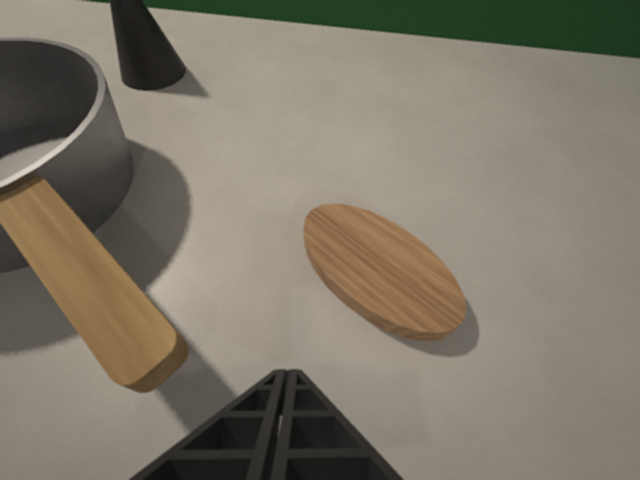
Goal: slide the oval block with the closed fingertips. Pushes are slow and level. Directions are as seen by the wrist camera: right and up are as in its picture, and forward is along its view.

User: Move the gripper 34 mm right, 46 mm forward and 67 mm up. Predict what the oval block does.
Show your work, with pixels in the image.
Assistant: The push goes from (287, 375) to (356, 224).
In the image, it goes mostly up.
The center of mass is at (377, 266).
The push's line passes left of the center of mass.
Pushing up, left of the center of mass, turns it clockwise.
Answer: It slides, and turns clockwise by about 45° (seen from above).

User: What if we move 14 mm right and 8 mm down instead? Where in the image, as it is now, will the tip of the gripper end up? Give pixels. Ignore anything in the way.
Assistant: (321, 394)

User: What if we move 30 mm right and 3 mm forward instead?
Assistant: (356, 372)
